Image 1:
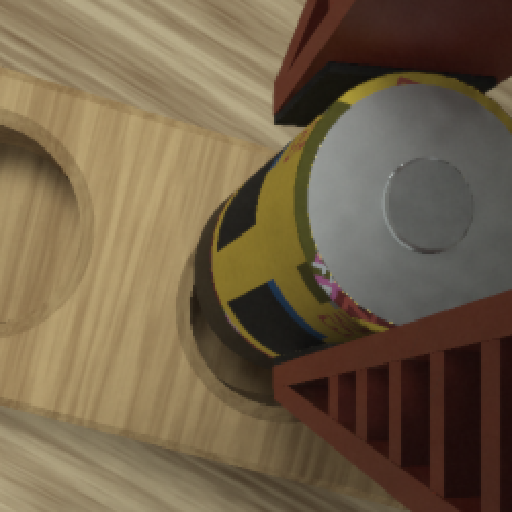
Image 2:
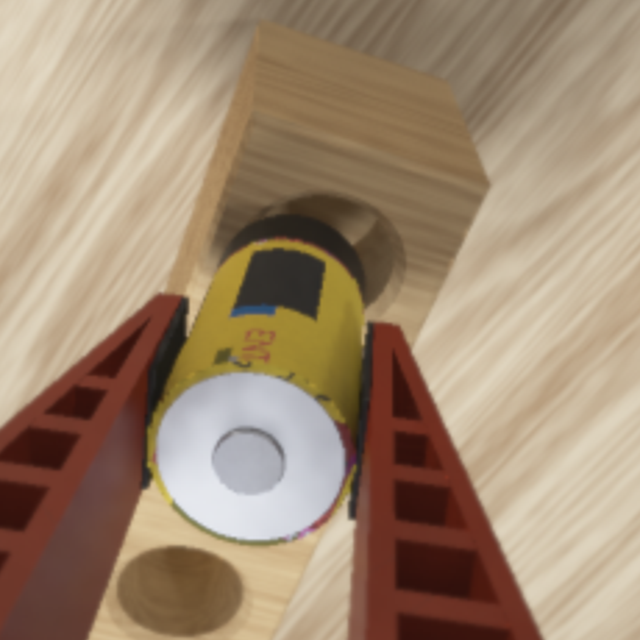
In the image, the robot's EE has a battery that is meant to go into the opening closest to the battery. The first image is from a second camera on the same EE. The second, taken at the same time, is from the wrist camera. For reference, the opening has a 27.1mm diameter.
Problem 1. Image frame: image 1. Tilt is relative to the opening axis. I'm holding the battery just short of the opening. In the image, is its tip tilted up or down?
Down
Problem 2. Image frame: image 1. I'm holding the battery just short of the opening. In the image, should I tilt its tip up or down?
Up
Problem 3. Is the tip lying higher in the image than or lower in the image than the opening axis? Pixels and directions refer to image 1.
Higher
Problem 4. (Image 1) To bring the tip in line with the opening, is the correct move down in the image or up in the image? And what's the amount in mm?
Down, 5 mm
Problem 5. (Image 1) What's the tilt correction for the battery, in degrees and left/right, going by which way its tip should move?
8° right
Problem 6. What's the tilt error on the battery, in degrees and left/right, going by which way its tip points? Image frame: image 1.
8° left
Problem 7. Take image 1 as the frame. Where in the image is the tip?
(287, 275)
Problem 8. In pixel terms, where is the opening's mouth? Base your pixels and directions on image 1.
(288, 311)
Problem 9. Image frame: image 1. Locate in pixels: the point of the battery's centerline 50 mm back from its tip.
(425, 206)
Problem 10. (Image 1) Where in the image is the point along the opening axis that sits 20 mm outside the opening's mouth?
(308, 313)
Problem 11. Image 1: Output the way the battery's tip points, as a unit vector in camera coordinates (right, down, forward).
[-0.28, 0.00, 0.96]
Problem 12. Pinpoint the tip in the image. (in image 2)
(291, 283)
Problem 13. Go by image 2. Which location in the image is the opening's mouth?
(318, 267)
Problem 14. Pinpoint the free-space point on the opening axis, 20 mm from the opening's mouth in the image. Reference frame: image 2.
(322, 336)
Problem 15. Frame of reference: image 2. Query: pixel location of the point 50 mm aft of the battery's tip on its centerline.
(249, 458)
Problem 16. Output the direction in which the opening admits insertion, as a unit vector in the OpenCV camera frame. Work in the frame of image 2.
[-0.01, -0.38, 0.93]
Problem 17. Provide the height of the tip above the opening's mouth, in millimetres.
4 mm
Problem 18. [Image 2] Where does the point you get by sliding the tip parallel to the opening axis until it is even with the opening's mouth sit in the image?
(291, 269)
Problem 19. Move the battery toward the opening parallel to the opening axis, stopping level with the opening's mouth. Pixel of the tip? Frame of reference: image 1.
(283, 275)
